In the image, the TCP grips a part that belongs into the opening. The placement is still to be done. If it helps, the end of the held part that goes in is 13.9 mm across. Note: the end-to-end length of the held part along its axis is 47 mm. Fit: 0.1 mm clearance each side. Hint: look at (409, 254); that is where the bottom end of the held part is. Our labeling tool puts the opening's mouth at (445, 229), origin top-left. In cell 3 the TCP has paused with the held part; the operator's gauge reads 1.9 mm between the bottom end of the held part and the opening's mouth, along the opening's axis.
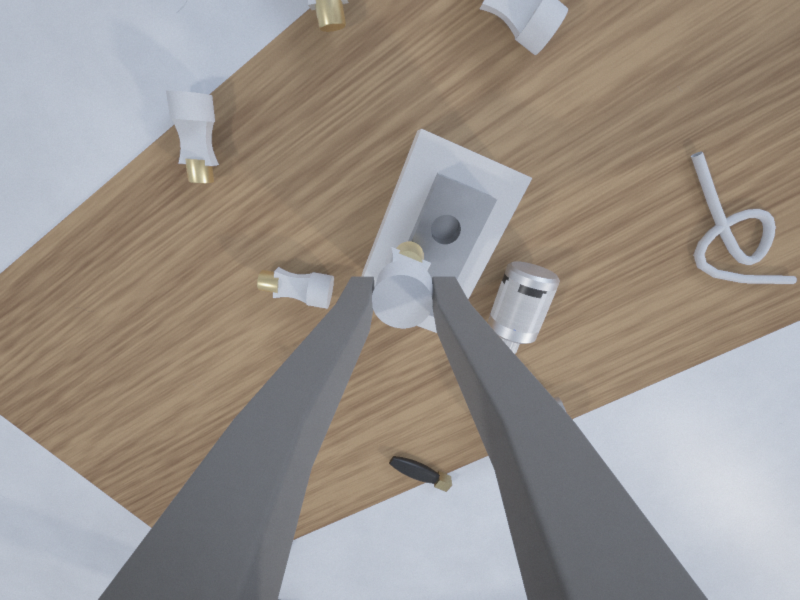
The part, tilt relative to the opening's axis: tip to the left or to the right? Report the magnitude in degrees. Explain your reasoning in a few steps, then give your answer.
Tip at (409, 254)
30 mm back along its center line: (404, 282)
If it were straight, that would be at (410, 276)
The difference has a component of 6.5 px to the left
At about 2.47 px/mm, that's 6.5 / 2.47 = 2.6 mm
Its tail end leans asin(2.6 / 30) = 5° that way, so its tip points to the right
Answer: 5 degrees right
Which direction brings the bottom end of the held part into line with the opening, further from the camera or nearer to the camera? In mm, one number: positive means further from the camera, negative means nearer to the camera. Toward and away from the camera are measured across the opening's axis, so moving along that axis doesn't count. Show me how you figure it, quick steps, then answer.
Tip at (409, 254), opening at (445, 229)
Gap along the axis ≈ 1.9 mm
Pushed straight in, it lands at (408, 253)
Its miss has a component of 14.4 px further from the camera
Scale that way ≈ 2.04 px/mm
Offset = 14.4 / 2.04 = 7.1 mm
Answer: -7.1
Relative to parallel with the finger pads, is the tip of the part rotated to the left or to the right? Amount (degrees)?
4 degrees right
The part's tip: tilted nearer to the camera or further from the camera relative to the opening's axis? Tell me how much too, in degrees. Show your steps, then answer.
Tip at (409, 254)
30 mm back along its center line: (404, 282)
If it were straight, that would be at (410, 276)
The difference has a component of 4.6 px further from the camera
At about 2.32 px/mm, that's 4.6 / 2.32 = 2.0 mm
Its tail end leans asin(2.0 / 30) = 4° that way, so its tip points nearer to the camera
Answer: 4 degrees nearer
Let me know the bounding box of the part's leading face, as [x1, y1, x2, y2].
[395, 241, 422, 267]
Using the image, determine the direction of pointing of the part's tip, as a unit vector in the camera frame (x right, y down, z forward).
[0.09, -0.47, 0.88]
